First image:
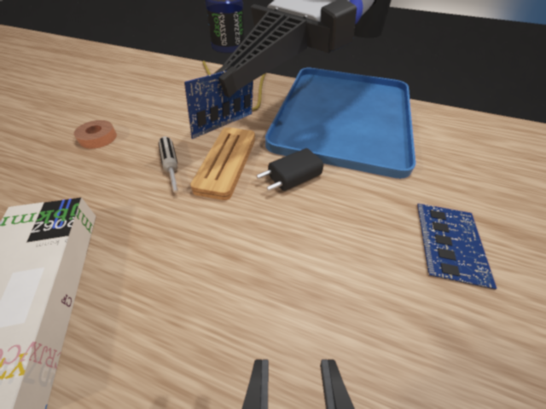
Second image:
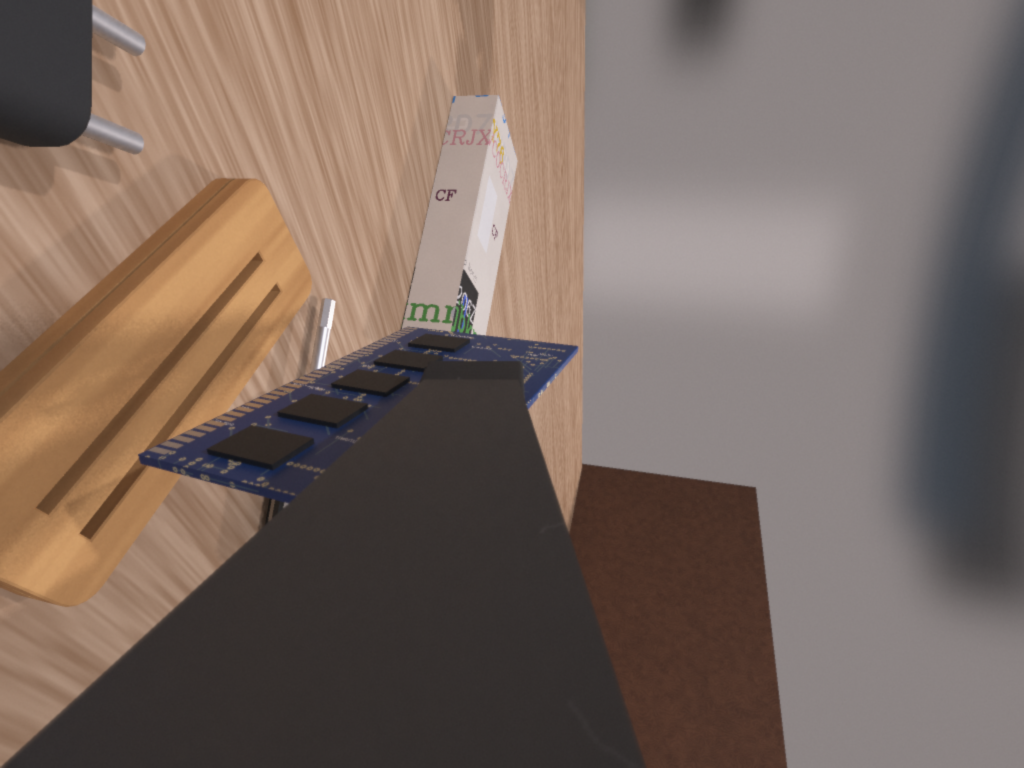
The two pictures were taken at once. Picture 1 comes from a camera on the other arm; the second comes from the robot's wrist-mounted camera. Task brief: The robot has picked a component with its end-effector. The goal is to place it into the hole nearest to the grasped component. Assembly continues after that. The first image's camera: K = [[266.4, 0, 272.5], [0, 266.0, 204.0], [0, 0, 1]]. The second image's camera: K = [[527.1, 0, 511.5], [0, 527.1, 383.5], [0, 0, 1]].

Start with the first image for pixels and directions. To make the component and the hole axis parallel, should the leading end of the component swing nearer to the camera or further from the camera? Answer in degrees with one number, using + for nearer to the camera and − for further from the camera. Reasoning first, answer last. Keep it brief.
Leading end at (224, 125)
30 mm back along its center line: (223, 93)
If it were straight, that would be at (220, 94)
The difference has a component of 1.1 px further from the camera
At about 0.56 px/mm, that's 1.1 / 0.56 = 2.0 mm
Its rear end leans asin(2.0 / 30) = 4° that way, so its leading end points nearer to the camera
So: -4

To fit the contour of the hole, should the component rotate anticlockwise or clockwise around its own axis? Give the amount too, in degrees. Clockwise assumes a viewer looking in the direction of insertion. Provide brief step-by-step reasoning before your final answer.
Across its leading end, its midline runs from (193, 138) to (250, 114)
Matched to the hole, that would run from (210, 144) to (235, 109)
So it's rolled about 28° clockwise
So: 28° anticlockwise

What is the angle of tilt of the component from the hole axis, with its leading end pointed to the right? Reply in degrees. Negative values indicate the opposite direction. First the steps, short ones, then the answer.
Leading end at (224, 125)
30 mm back along its center line: (223, 93)
If it were straight, that would be at (220, 94)
The difference has a component of 3.2 px to the right
At about 1.17 px/mm, that's 3.2 / 1.17 = 2.7 mm
Its rear end leans asin(2.7 / 30) = 5° that way, so its leading end points to the left
So: -5
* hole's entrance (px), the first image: (228, 155)
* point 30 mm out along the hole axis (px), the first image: (225, 130)
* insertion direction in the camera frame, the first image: [-0.02, 0.66, 0.75]
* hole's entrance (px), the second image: (174, 359)
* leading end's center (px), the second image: (311, 375)
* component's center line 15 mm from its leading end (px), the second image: (371, 384)
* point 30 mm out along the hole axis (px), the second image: (288, 371)
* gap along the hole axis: 35.5 mm
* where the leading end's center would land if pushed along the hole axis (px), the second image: (175, 360)
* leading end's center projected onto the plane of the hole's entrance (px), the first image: (228, 155)
